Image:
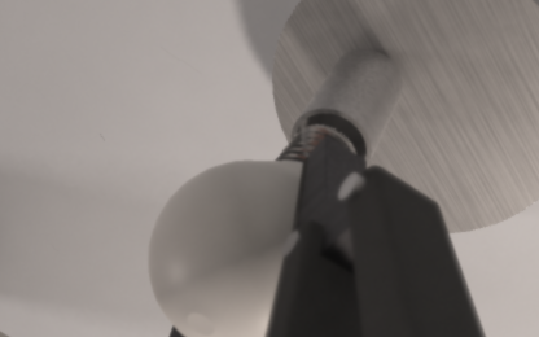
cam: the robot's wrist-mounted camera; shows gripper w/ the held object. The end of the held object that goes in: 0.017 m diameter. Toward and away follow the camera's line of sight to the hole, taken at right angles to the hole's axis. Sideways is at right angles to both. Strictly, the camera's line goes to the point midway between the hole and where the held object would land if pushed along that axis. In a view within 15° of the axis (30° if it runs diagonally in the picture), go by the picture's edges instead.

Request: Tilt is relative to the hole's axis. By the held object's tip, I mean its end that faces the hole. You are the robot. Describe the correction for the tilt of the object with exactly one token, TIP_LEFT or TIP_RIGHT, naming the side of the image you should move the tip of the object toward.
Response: TIP_LEFT
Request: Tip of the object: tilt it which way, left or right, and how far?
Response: 4° to the left
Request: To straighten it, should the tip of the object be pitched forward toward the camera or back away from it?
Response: The tip should be pitched back away from the camera.
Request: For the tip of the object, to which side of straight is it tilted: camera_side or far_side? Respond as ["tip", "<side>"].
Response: ["tip", "camera_side"]
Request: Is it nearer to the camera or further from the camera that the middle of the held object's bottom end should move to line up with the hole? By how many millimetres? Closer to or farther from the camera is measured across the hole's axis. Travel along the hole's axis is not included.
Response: 0.3 mm nearer
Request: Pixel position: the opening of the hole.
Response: (330, 145)
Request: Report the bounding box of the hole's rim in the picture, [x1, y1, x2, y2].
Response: [295, 113, 366, 176]
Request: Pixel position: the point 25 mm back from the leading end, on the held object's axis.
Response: (280, 215)
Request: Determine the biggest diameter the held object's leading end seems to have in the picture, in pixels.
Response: 65
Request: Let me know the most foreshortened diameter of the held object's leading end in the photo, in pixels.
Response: 49
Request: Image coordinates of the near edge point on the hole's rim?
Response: (346, 119)
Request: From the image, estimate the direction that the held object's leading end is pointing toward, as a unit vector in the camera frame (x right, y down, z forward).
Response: [0.31, -0.55, 0.77]
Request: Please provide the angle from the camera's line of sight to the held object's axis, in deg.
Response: 40
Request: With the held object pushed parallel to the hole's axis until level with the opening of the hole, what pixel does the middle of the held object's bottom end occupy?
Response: (330, 146)
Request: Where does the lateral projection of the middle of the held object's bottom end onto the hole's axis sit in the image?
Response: (326, 153)
